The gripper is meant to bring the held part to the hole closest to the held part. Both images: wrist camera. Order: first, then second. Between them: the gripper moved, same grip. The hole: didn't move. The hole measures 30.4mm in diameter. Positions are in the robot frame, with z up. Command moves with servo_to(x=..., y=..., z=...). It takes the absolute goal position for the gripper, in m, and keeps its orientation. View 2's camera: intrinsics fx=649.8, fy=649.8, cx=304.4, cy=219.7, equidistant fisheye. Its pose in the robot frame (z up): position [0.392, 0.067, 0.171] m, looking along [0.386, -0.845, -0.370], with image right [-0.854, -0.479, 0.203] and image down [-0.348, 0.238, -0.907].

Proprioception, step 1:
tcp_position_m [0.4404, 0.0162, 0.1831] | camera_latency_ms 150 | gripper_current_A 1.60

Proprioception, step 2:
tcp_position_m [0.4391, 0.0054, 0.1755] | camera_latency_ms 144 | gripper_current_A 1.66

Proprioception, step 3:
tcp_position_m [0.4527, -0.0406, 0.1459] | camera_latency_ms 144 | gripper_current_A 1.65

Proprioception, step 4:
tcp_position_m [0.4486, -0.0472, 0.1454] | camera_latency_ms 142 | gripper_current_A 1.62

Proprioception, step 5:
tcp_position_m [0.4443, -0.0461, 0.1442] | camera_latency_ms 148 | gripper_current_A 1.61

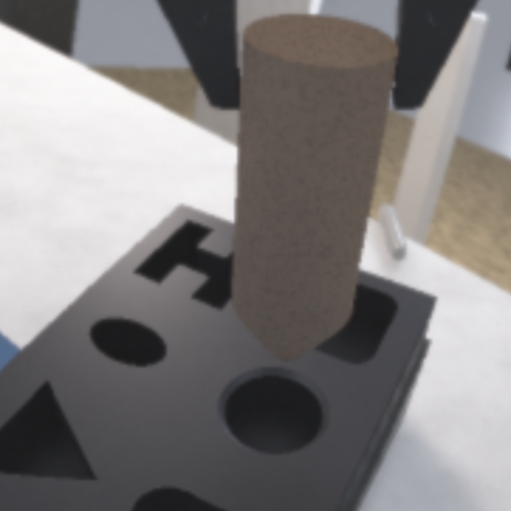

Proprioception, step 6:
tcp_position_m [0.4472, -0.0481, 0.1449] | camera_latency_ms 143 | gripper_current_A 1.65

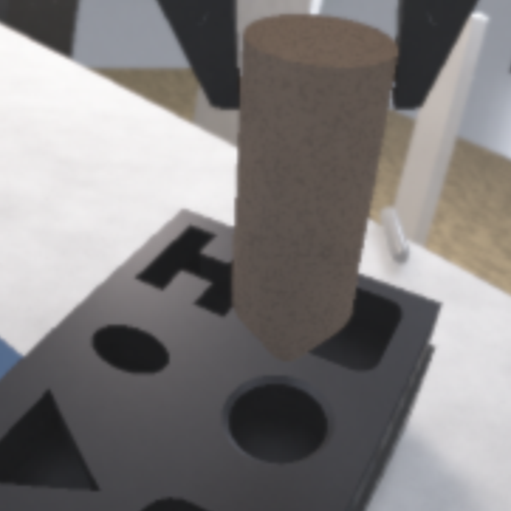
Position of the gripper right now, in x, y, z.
[0.4472, -0.0481, 0.1449]
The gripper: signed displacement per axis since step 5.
[0.0029, -0.0020, 0.0007]
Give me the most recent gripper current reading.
1.65 A
